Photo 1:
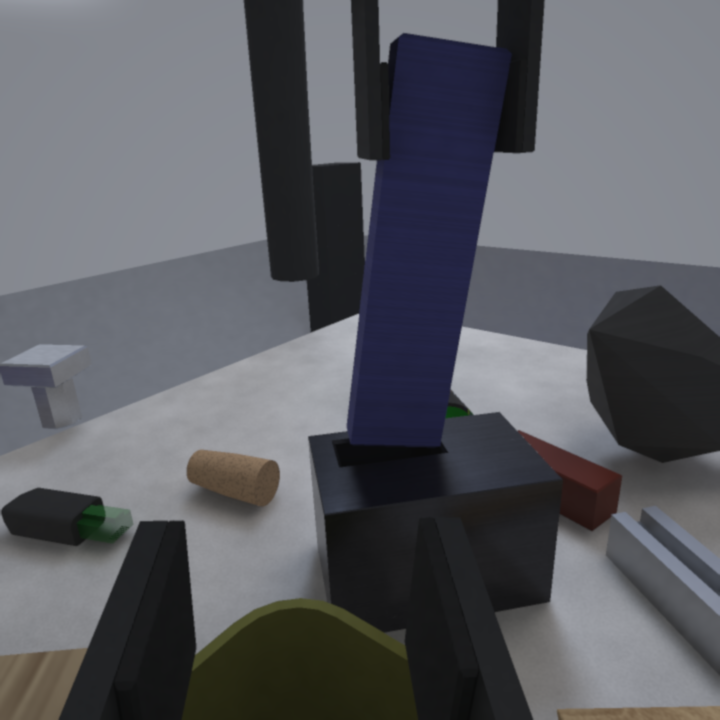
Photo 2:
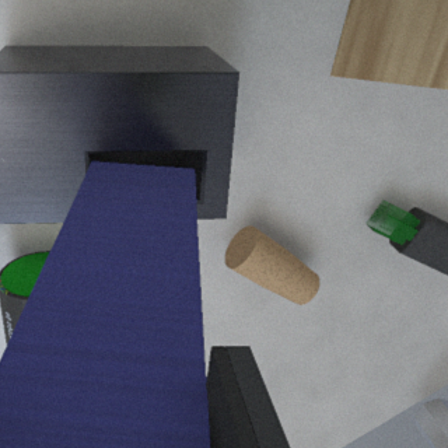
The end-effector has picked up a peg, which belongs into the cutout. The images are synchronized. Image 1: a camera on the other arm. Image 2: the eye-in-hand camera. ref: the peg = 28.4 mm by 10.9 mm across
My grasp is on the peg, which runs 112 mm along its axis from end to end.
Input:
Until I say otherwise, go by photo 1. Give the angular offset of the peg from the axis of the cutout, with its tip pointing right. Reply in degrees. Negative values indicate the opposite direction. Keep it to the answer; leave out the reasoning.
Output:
-9

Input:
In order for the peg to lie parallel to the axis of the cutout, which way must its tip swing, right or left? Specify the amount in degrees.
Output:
9° right

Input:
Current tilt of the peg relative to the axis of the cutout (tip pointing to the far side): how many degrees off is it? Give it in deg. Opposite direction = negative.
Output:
-1

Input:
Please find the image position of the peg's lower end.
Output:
(392, 439)

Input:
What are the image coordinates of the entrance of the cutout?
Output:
(388, 446)

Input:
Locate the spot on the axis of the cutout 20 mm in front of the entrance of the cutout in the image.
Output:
(386, 389)

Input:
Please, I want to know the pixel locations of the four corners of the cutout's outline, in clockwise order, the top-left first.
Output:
(334, 441), (430, 429), (444, 451), (341, 465)

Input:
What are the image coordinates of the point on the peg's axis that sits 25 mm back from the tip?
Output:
(402, 366)

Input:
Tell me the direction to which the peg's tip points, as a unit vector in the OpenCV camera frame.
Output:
[-0.11, 0.93, 0.35]

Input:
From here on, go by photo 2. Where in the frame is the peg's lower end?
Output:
(142, 182)

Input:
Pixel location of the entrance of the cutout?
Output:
(146, 178)

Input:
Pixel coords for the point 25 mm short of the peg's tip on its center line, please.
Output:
(134, 221)

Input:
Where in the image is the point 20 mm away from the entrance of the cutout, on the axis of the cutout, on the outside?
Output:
(153, 208)

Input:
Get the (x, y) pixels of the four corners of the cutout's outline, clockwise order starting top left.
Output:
(88, 154), (203, 153), (200, 201), (89, 203)

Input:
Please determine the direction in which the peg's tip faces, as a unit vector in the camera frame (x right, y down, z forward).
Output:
[0.07, -0.40, 0.92]

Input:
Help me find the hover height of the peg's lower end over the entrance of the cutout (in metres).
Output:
0.0022

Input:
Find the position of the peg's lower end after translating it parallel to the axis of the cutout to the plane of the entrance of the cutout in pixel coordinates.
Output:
(141, 179)

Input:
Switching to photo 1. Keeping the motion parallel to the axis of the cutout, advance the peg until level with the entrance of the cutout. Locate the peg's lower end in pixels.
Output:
(392, 445)

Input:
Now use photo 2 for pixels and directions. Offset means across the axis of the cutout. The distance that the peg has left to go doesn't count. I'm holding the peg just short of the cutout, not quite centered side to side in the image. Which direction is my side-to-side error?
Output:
Leftward.
